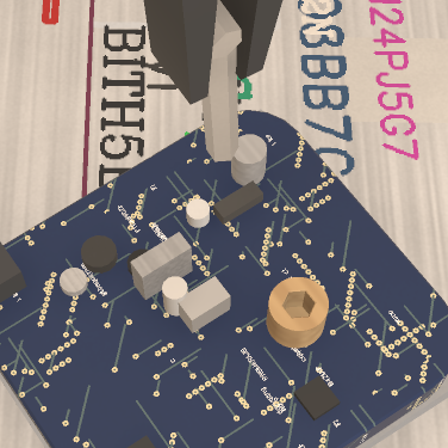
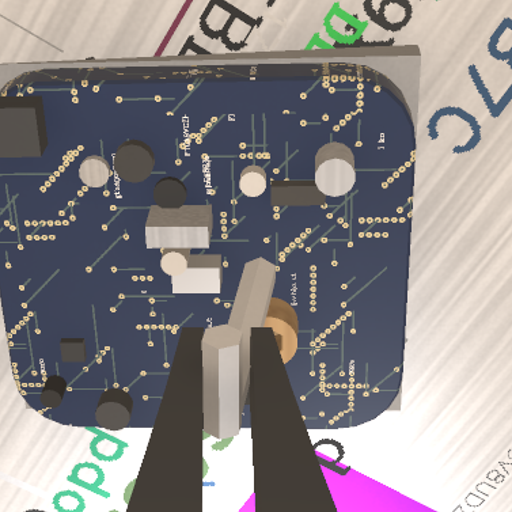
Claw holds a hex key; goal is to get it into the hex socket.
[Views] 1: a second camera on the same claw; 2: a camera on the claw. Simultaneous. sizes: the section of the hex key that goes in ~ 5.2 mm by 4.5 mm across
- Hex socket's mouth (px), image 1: (298, 303)
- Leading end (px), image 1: (222, 149)
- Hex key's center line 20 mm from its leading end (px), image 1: (218, 83)
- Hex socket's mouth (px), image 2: (267, 342)
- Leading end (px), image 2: (260, 270)
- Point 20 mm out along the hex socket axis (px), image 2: (264, 406)
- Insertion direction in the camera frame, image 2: [0.07, -0.55, 0.84]
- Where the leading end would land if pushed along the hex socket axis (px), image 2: (264, 220)
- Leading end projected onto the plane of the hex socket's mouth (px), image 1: (221, 208)
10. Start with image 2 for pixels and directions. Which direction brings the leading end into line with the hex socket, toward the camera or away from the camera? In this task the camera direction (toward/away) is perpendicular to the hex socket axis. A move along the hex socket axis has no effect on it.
Away
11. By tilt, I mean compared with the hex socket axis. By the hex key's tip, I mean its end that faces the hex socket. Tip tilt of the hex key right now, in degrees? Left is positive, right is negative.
-6°
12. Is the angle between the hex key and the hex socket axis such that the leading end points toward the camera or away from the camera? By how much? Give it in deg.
Toward, 6 degrees
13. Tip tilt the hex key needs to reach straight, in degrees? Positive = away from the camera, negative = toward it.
+6°
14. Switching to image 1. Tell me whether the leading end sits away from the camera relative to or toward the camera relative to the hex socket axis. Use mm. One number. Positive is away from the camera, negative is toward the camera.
17
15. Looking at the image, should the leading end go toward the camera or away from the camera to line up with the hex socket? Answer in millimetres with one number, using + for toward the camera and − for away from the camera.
17
